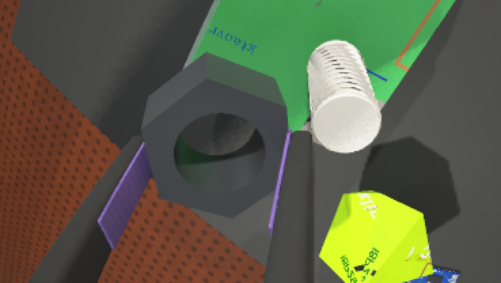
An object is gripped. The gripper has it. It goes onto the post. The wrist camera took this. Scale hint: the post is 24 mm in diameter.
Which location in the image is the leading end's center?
[216, 120]
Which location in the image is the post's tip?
[346, 125]
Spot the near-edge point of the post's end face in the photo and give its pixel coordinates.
[350, 96]
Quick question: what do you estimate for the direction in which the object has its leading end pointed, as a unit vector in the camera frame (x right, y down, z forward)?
[-0.29, -0.42, 0.86]
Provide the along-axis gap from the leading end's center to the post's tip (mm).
7.9
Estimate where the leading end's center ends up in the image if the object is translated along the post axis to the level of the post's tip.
[220, 107]
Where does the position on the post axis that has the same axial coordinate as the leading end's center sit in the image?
[349, 138]
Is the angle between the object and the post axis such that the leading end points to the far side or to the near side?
far side
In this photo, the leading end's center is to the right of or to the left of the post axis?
left
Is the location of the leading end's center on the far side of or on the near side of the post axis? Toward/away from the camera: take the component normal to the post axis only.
near side
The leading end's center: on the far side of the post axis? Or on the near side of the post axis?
near side
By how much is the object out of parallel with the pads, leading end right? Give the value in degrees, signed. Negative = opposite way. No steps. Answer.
-17.5
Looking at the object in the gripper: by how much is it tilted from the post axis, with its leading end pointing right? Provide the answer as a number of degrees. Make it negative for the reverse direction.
-10.8
